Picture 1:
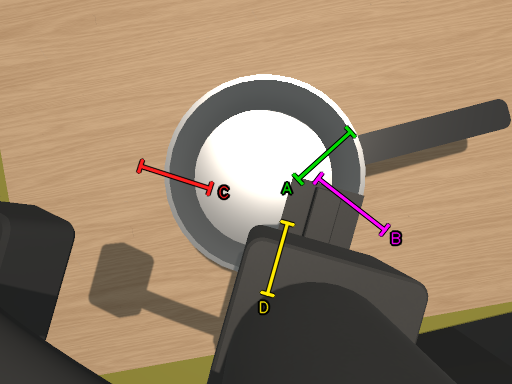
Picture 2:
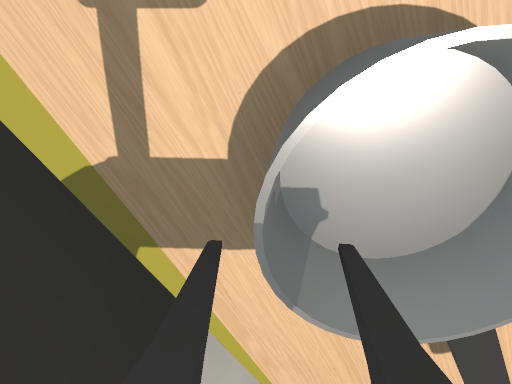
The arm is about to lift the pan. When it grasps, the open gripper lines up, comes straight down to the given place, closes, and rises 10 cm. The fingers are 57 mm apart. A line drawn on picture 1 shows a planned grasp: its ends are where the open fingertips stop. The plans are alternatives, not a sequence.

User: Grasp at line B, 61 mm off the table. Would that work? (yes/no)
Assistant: no

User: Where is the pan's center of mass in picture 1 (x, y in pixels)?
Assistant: [272, 174]

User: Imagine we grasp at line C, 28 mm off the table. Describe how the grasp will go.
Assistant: It swings in the fingers, since they grip too far from its center of mass.
